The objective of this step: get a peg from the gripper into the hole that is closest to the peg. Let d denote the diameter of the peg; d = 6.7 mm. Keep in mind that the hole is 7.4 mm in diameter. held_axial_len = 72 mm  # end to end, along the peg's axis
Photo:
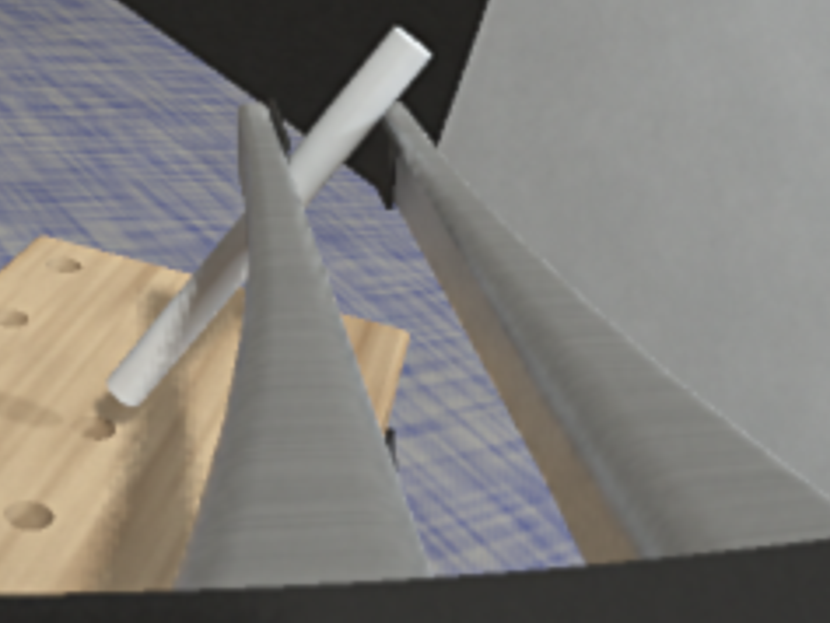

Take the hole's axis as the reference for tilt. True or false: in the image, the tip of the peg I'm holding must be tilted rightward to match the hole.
True
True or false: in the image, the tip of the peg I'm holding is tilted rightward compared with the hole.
False
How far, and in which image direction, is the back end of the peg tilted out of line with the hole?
28.2° to the right
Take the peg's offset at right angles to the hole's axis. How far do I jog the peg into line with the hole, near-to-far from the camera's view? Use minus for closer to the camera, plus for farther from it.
+2.5 mm
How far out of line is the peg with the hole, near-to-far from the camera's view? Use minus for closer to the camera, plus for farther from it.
-2.5 mm
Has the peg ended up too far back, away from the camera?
No
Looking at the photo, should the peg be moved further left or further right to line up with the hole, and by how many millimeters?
Further left, 3.9 mm
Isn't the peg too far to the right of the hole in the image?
Yes
